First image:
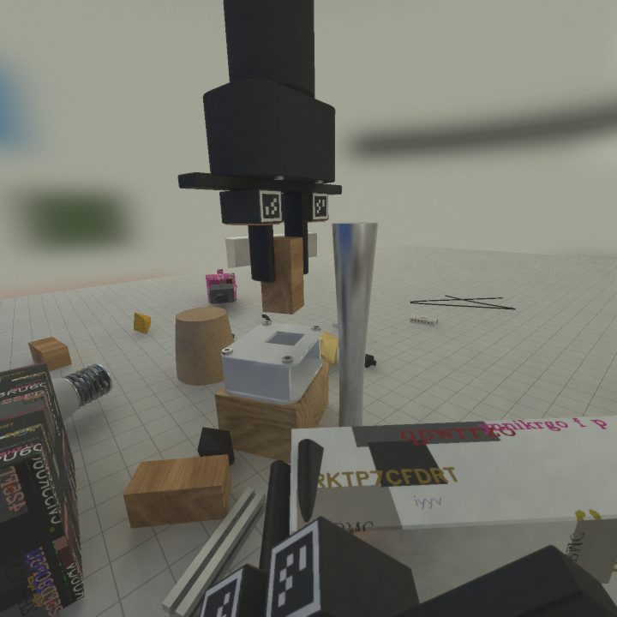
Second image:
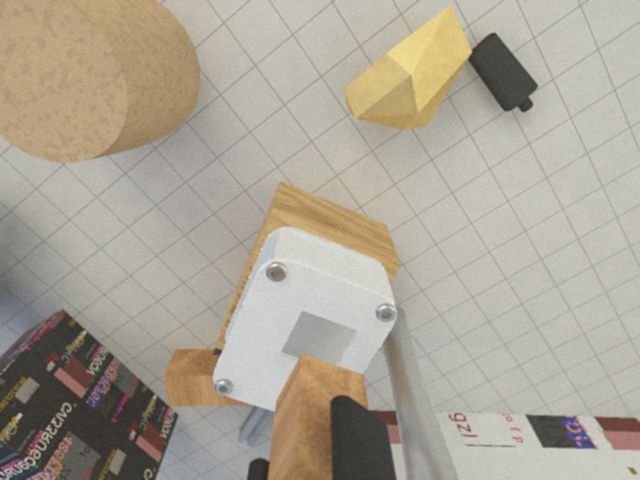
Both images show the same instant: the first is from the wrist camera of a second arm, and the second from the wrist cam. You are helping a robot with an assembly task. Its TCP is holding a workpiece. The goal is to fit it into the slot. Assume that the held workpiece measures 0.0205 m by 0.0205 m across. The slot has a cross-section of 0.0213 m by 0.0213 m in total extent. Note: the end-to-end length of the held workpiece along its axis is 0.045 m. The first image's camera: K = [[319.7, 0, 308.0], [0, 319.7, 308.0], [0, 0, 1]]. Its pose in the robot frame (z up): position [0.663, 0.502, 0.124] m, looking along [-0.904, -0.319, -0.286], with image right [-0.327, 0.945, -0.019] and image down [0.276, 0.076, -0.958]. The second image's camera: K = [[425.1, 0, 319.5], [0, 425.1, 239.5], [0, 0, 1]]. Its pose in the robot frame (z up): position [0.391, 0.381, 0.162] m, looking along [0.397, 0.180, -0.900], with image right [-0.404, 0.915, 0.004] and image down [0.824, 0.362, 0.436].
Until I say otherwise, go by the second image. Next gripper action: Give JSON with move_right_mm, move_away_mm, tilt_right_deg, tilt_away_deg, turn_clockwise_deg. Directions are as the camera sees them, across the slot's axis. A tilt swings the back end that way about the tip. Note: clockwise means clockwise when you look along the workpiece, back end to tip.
{"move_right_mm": -0.3, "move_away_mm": -0.1, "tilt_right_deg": 0, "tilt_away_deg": 0, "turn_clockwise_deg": 0}
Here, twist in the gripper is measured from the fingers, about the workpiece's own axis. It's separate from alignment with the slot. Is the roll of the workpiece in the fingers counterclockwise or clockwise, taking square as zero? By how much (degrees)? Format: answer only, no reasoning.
Counterclockwise, 19 degrees
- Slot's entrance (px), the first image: [284, 338]
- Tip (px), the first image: [284, 308]
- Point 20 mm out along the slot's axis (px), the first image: [283, 309]
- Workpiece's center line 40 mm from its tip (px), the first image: [281, 246]
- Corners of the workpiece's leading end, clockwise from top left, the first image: [262, 312], [276, 303], [304, 305], [292, 314]
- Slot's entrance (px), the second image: [318, 343]
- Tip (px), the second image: [319, 387]
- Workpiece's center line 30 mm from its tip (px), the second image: [319, 479]
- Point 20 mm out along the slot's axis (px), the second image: [318, 385]
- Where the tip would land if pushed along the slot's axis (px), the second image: [319, 343]
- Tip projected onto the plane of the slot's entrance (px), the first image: [285, 338]
